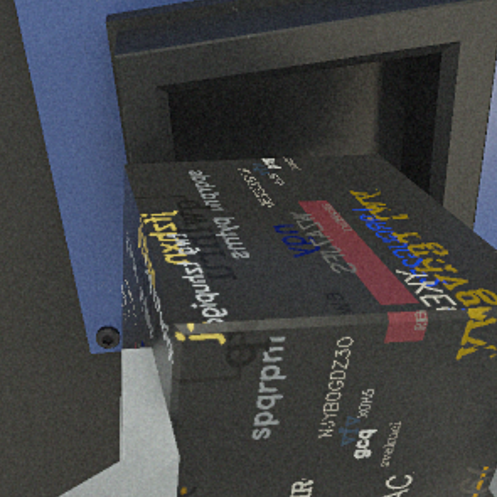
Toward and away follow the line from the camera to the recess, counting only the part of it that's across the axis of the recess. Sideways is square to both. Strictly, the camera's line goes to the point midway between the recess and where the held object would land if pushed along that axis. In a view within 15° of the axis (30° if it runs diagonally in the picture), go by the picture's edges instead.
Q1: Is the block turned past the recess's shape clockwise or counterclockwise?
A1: clockwise
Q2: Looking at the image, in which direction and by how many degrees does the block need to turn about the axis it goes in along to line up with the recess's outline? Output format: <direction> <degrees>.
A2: counterclockwise 9
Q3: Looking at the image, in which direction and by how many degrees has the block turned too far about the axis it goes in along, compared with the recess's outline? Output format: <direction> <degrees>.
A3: clockwise 9
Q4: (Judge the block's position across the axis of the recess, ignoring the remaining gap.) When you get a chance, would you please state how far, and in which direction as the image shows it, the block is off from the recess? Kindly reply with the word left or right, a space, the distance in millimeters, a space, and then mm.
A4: left 15.3 mm
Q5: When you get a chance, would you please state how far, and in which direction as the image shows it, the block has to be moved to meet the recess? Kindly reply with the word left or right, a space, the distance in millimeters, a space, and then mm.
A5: right 15.3 mm
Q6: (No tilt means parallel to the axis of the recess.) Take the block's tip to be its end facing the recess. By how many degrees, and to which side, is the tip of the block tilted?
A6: 8° to the left
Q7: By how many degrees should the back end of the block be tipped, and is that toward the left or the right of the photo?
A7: 8°, toward the left.
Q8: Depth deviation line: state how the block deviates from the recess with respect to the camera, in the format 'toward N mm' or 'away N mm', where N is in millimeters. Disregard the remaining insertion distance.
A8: away 7.3 mm
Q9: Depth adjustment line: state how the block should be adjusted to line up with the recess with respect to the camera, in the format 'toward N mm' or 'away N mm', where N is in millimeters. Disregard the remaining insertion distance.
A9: toward 7.3 mm
